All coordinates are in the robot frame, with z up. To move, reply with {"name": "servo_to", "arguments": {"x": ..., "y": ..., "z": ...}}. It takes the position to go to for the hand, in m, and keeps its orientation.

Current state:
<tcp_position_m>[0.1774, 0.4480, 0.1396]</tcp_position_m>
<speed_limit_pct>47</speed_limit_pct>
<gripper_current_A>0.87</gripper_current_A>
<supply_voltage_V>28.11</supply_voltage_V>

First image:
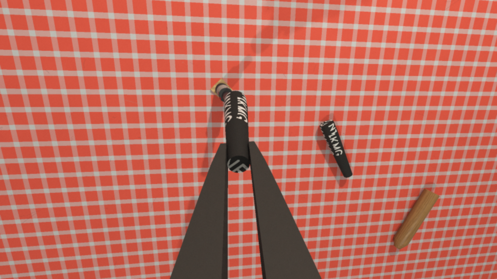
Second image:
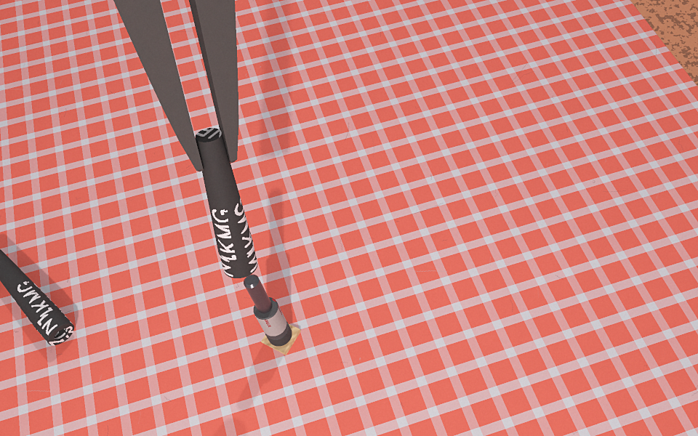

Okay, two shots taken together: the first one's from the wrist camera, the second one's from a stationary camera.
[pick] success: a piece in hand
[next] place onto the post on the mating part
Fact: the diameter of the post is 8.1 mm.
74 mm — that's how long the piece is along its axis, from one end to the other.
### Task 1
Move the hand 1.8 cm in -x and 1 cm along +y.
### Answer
{"name": "servo_to", "arguments": {"x": 0.1594, "y": 0.4580, "z": 0.1396}}
